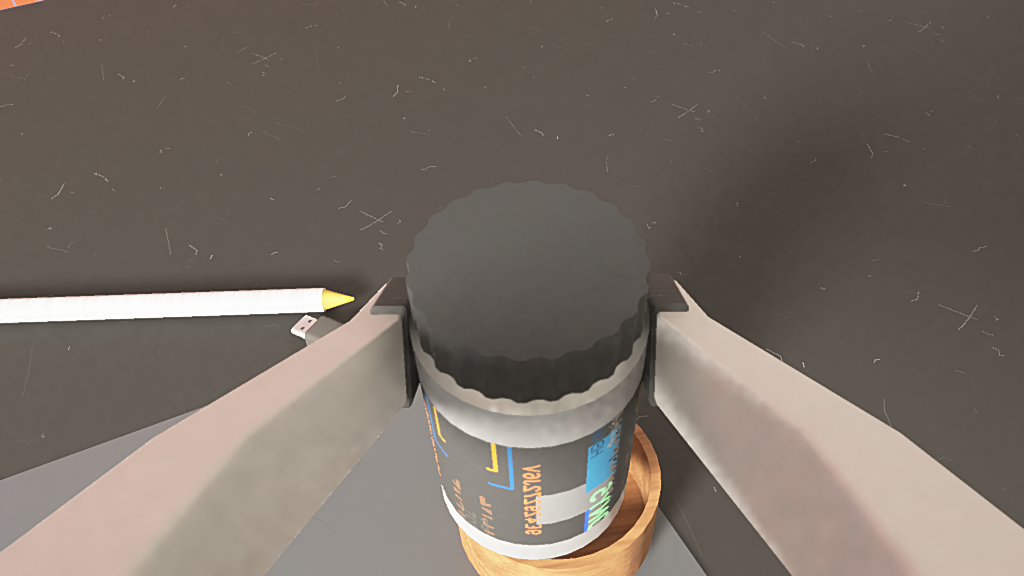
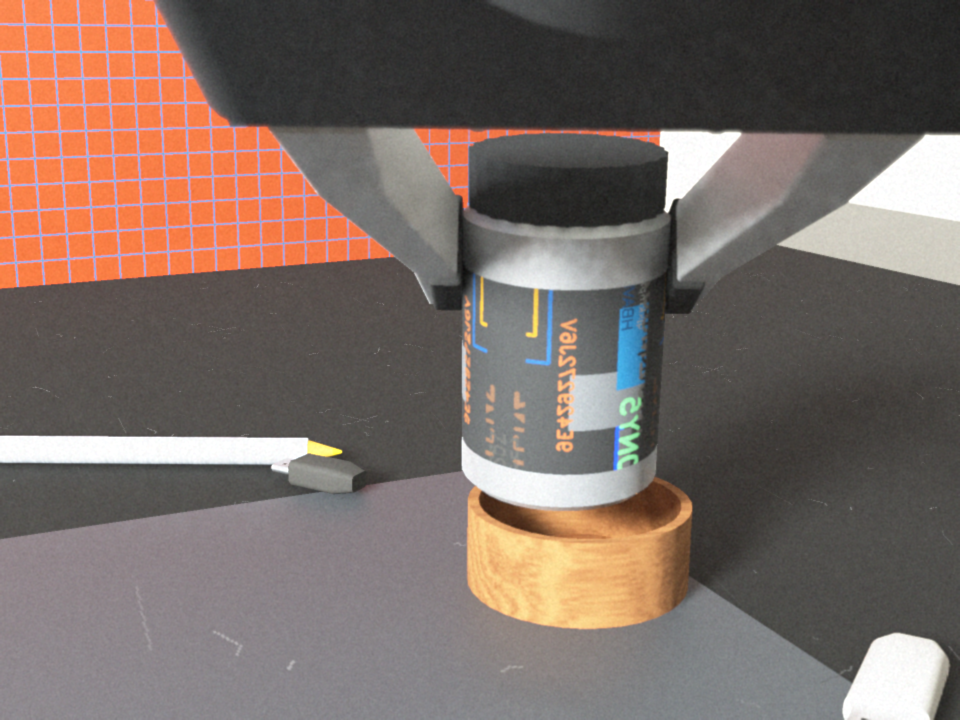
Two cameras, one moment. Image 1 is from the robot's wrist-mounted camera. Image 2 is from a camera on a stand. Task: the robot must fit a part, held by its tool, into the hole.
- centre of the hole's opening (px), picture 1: (556, 471)
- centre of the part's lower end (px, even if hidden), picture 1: (533, 473)
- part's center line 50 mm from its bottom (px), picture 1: (530, 348)
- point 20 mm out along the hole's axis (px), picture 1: (556, 424)
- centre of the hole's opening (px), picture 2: (579, 500)
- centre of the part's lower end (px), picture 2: (558, 472)
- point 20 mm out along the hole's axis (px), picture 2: (582, 419)
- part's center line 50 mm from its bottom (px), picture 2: (564, 262)
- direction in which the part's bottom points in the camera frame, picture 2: [-0.01, 0.94, 0.33]
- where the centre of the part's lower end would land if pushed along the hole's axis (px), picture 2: (557, 509)
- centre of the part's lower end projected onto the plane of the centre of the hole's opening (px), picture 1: (534, 494)
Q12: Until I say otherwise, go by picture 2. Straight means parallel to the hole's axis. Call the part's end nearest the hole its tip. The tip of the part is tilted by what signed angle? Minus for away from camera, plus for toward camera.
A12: -4.8°
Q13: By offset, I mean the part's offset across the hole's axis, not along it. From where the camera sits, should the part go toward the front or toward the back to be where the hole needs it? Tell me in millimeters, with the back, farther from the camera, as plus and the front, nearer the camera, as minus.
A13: +6.8 mm
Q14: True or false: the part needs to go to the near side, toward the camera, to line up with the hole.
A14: False
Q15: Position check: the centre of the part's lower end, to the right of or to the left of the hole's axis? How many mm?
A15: left, 5.2 mm
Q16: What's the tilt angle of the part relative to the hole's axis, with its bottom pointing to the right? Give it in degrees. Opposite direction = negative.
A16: -0.3
